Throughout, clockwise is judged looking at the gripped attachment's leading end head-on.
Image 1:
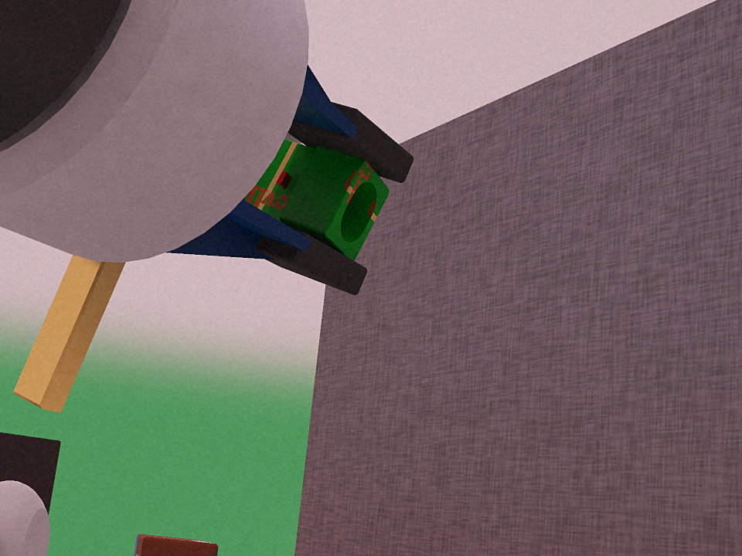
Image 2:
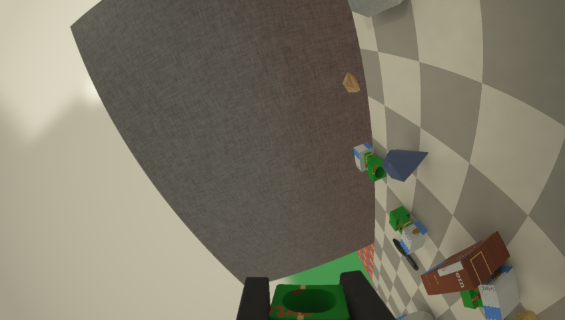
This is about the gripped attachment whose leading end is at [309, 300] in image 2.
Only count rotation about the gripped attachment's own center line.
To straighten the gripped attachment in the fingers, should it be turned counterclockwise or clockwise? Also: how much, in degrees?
Counterclockwise, 9°
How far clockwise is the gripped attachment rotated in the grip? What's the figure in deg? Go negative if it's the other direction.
9
